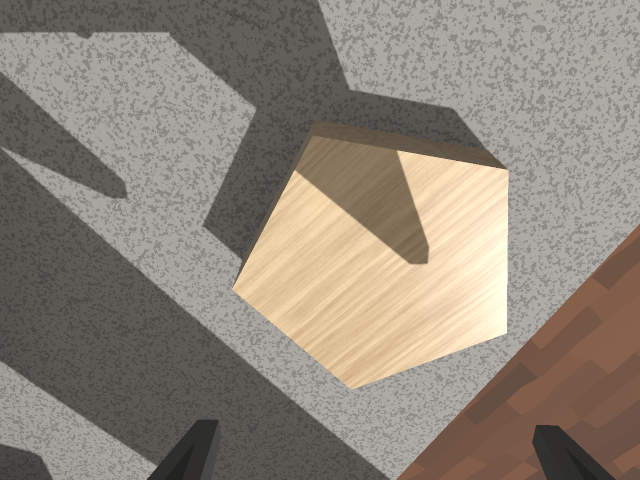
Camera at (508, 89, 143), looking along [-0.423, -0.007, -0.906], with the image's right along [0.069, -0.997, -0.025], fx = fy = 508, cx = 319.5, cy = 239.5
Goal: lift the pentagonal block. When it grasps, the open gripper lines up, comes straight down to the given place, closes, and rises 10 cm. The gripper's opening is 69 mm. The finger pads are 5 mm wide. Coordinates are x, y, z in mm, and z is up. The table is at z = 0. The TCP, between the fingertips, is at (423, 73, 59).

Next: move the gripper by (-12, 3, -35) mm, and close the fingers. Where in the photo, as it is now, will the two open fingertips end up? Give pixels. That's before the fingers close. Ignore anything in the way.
(235, 367) and (471, 371)

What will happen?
The fingers miss it, and close on air.

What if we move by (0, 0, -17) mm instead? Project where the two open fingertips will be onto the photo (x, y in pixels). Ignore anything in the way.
(233, 377) and (509, 381)

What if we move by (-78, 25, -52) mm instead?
(184, 473) and (366, 477)
